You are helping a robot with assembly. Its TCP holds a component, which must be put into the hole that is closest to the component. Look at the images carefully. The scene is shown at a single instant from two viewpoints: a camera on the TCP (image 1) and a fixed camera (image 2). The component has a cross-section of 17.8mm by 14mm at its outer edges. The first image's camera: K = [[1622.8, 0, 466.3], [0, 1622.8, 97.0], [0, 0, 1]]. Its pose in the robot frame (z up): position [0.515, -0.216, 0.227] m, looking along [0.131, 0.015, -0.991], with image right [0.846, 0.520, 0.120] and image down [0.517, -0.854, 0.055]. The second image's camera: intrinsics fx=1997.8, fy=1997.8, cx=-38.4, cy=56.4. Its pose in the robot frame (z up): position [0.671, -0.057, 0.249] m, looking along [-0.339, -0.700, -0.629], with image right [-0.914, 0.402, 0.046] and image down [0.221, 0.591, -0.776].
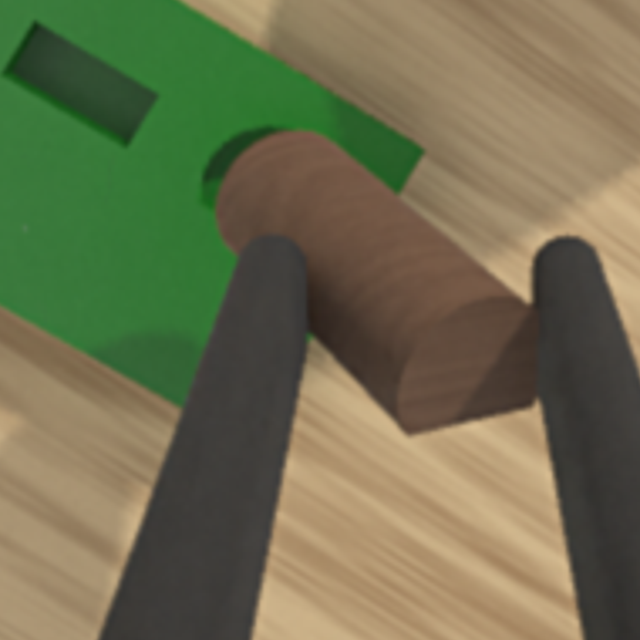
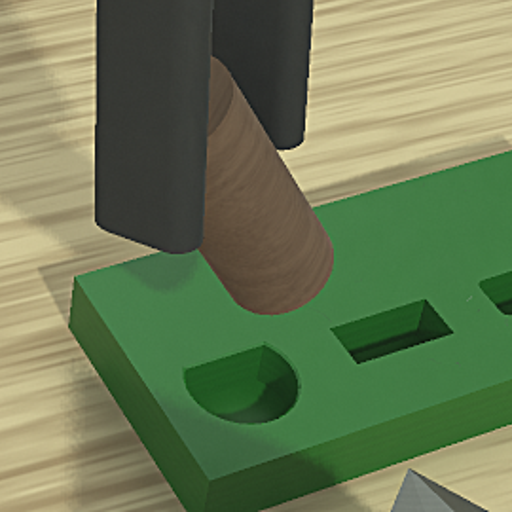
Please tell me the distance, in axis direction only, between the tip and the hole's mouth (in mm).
30 mm

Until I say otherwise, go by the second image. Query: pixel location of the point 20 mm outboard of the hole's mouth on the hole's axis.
(258, 294)

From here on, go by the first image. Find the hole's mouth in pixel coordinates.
(268, 195)

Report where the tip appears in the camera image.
(285, 199)

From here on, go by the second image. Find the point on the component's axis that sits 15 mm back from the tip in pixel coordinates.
(245, 214)

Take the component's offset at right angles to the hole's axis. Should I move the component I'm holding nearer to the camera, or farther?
I should move it farther.

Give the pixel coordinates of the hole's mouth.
(241, 378)

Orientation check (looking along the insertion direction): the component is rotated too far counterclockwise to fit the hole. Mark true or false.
True

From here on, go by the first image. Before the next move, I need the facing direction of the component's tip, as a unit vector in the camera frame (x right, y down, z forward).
[-0.51, -0.34, 0.79]

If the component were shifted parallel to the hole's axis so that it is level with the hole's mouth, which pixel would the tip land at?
(283, 173)

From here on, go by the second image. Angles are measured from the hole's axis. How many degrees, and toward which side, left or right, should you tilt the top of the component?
25 degrees, right

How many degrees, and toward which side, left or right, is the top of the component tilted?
25 degrees, left

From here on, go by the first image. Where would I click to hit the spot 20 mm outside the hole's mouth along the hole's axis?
(268, 214)

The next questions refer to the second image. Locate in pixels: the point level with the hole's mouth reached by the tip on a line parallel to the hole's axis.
(252, 394)

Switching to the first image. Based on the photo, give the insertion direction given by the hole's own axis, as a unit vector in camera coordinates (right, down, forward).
[-0.12, -0.06, 0.99]

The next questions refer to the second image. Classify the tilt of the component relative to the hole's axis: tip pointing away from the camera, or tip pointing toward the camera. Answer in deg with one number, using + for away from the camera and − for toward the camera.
18

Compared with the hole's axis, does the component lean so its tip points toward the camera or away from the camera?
Away

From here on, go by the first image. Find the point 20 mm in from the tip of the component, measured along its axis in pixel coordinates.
(361, 270)

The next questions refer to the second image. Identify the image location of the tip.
(278, 264)
